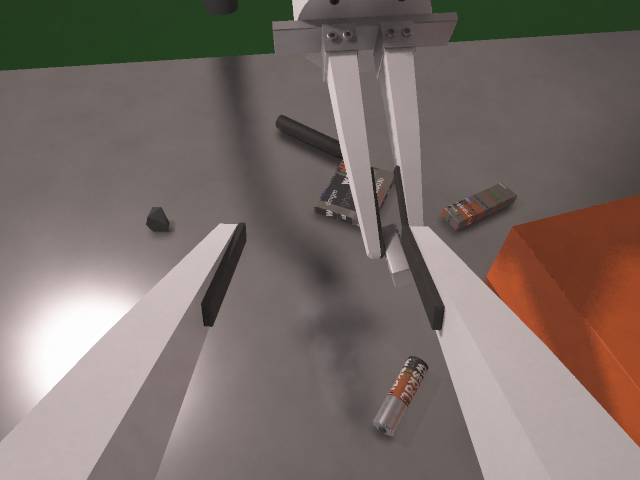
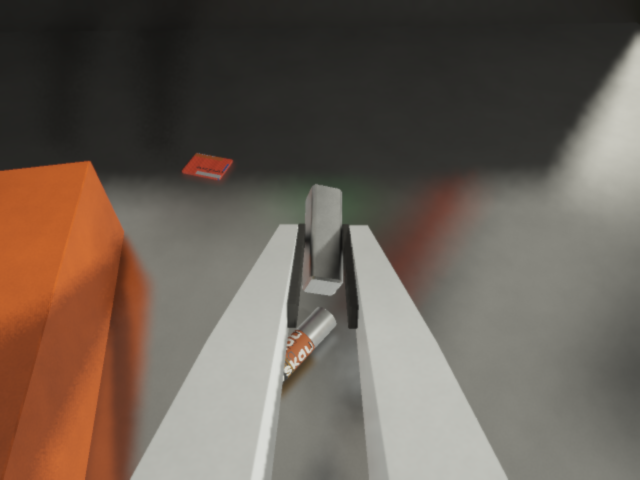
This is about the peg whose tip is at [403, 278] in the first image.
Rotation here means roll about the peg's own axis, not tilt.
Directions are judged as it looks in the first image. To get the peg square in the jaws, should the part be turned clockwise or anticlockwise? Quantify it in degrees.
clockwise, 17°

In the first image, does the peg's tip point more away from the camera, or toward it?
toward

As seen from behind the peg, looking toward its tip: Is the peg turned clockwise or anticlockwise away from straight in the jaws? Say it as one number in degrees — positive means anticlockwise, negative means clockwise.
-17

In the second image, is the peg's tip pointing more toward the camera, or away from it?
away

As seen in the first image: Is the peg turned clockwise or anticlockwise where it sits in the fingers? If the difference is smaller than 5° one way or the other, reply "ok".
anticlockwise
